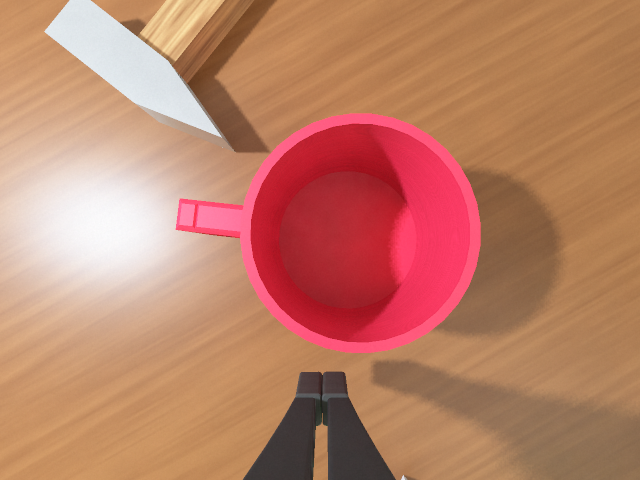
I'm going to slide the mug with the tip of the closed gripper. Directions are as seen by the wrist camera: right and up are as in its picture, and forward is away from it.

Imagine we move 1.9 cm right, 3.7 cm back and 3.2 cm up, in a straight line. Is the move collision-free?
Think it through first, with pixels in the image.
Path of the gripper's tip: (322, 385) to (383, 332)
Height above the table: 4.3 cm to 8.0 cm
After 3.0 cm, a finger hits the mug at (364, 343).
Answer: No.

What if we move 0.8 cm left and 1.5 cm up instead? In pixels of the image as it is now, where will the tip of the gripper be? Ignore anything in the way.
(302, 349)

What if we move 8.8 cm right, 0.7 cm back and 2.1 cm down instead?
(542, 444)

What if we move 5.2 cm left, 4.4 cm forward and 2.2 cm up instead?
(226, 312)

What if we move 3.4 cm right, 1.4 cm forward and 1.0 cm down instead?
(396, 393)

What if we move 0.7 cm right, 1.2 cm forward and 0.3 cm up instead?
(337, 367)

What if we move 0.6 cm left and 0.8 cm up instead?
(308, 365)
